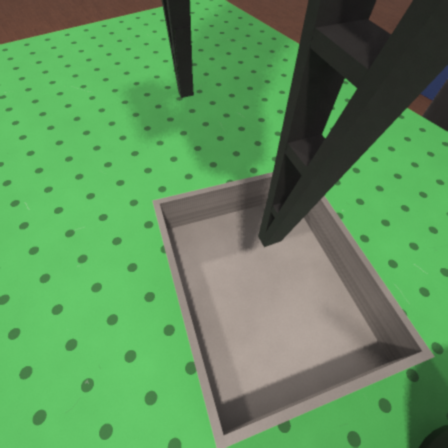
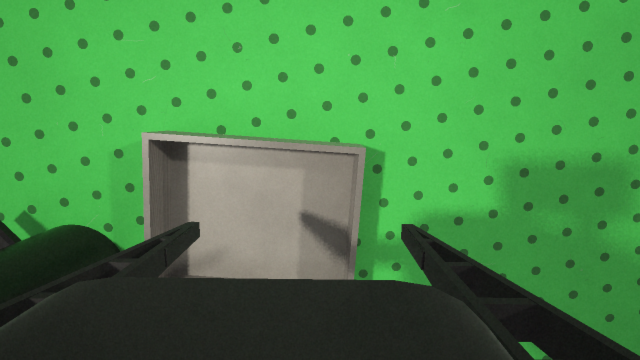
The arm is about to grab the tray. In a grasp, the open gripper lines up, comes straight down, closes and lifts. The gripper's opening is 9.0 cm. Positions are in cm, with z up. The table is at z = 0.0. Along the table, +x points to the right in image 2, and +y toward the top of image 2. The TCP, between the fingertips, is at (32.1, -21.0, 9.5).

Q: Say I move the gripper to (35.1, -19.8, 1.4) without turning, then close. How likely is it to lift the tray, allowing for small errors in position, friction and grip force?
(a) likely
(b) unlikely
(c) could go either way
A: a

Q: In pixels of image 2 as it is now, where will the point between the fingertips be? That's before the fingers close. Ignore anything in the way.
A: (353, 173)

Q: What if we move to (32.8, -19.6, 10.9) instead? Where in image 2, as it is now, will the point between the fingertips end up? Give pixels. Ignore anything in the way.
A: (314, 208)

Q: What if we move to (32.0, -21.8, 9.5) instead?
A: (297, 246)

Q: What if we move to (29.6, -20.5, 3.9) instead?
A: (266, 192)

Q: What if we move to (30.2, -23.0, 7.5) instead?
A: (267, 253)

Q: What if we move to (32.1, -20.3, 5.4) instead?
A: (305, 193)

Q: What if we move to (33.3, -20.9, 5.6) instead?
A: (327, 204)
